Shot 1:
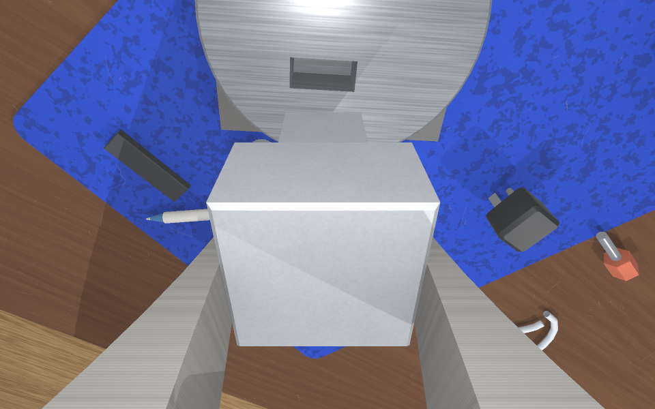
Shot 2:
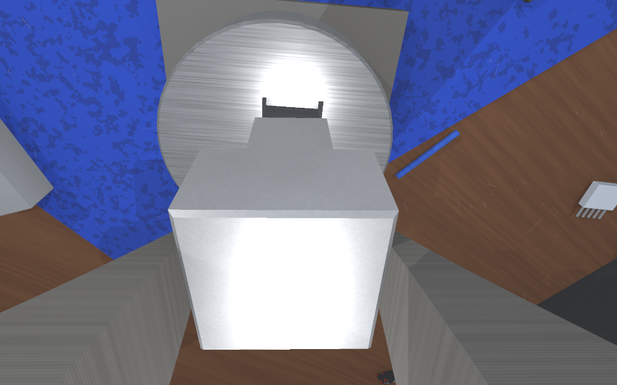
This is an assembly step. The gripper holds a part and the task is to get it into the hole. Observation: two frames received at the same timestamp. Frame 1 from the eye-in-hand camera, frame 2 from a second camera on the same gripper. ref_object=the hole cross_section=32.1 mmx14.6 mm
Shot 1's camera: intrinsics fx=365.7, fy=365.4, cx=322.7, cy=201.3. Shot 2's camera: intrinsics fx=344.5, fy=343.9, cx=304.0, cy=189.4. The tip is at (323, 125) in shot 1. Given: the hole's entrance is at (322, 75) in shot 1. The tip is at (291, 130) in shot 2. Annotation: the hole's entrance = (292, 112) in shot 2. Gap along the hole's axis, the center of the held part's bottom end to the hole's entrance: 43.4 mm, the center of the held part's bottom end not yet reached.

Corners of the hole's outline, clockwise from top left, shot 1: (289, 57), (357, 61), (354, 91), (289, 88)
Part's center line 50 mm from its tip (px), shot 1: (323, 192)
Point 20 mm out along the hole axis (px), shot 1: (322, 87)
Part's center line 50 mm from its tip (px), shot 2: (288, 196)
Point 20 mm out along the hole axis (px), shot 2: (291, 126)
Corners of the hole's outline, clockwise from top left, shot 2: (262, 97), (323, 101), (320, 127), (262, 123)
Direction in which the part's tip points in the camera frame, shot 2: [-0.02, -0.54, 0.84]
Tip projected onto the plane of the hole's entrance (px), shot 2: (292, 97)
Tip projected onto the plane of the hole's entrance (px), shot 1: (323, 91)
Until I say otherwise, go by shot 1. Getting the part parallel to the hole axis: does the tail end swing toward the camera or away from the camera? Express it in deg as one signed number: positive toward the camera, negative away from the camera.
0
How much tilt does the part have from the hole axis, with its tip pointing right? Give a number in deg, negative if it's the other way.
0
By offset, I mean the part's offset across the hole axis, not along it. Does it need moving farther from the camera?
No.
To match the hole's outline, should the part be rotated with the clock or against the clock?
with
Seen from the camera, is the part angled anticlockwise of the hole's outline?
Yes
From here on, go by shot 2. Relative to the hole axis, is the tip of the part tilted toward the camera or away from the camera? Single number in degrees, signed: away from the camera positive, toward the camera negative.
0
